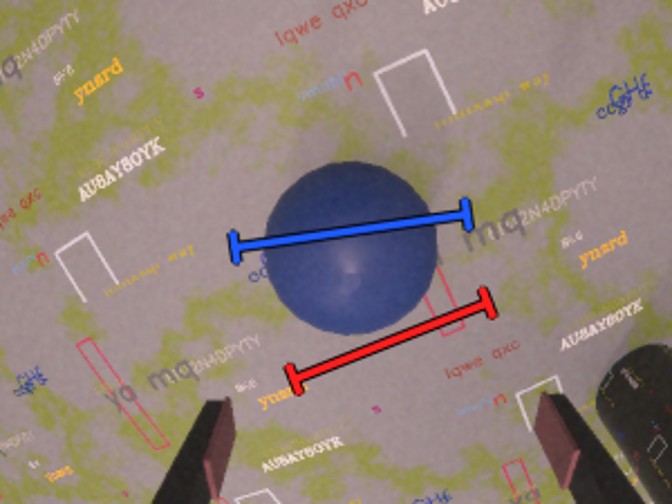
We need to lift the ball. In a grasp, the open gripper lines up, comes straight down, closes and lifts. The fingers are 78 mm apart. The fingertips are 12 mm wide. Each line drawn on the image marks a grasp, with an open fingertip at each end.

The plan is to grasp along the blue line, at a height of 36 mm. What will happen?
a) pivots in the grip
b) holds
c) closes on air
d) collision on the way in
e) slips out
b
